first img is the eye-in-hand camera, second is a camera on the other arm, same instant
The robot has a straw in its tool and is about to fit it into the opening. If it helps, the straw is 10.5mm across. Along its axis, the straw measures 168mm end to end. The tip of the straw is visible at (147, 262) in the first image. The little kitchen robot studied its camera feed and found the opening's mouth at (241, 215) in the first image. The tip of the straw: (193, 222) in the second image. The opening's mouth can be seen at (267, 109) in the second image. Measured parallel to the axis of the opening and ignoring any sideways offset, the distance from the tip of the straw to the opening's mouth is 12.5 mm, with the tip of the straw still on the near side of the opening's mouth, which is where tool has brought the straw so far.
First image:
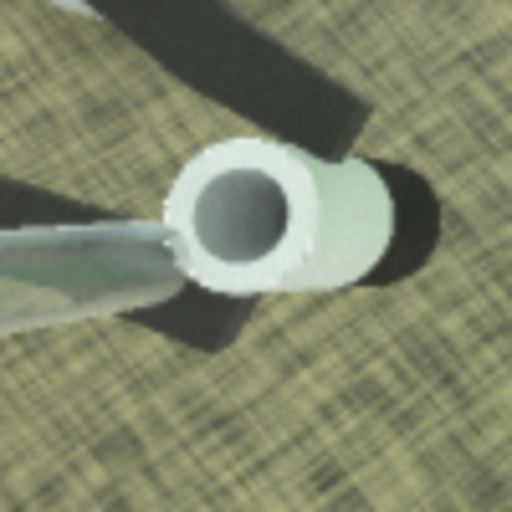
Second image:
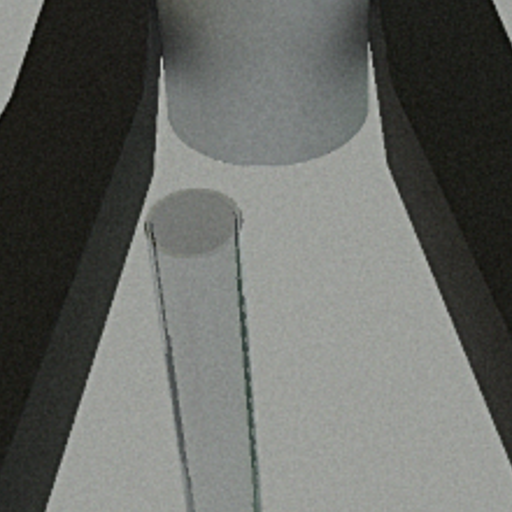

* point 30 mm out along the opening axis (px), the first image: (136, 209)
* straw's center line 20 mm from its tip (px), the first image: (84, 271)
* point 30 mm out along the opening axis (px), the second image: (276, 322)
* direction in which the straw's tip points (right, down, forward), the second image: [-0.06, -0.77, -0.64]
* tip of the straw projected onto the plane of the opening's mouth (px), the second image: (185, 126)
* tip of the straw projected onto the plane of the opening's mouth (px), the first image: (190, 262)

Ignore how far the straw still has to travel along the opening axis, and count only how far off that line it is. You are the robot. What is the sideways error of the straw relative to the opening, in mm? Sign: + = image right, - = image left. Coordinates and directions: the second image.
-8.5 mm

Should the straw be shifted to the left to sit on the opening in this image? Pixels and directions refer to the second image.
No

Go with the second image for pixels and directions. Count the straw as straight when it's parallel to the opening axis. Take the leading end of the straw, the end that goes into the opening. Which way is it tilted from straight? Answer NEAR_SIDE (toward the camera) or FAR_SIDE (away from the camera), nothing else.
NEAR_SIDE

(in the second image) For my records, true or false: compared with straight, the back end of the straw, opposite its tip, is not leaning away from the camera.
False

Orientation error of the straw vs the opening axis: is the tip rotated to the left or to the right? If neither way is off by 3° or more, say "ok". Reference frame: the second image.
ok

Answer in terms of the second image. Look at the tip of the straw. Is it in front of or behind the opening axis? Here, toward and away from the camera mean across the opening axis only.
in front

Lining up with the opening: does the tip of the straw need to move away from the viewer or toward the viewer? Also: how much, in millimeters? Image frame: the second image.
away, 2.2 mm

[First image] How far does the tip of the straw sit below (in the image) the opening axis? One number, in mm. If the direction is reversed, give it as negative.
6.3

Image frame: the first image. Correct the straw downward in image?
No
